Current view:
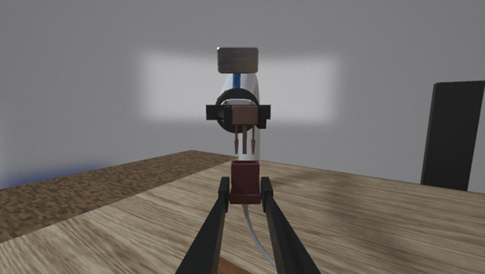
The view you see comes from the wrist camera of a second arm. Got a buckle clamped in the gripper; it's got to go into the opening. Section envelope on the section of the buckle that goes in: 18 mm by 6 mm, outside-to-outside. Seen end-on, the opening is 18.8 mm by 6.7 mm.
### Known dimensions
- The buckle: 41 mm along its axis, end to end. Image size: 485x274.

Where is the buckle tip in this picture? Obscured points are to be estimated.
(244, 153)
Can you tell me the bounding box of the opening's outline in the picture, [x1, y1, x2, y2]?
[233, 160, 256, 163]
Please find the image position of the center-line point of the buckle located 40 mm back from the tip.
(244, 106)
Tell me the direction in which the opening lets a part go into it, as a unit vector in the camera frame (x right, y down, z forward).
[0.00, 0.98, 0.18]
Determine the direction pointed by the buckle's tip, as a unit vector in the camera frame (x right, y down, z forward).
[0.00, 0.99, 0.14]
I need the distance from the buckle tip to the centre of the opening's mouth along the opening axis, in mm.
6.0 mm
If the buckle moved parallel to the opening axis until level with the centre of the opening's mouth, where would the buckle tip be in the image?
(244, 160)
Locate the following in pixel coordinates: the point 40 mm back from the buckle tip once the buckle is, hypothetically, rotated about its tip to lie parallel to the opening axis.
(244, 106)
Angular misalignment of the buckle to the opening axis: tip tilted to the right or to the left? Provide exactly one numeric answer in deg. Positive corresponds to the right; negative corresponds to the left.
0
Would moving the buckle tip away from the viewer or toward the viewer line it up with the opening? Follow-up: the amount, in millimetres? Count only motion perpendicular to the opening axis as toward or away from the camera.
Unclear from this view: somewhere between 8.0 mm toward and 4.0 mm away. I'd look again from closer, or from another side.
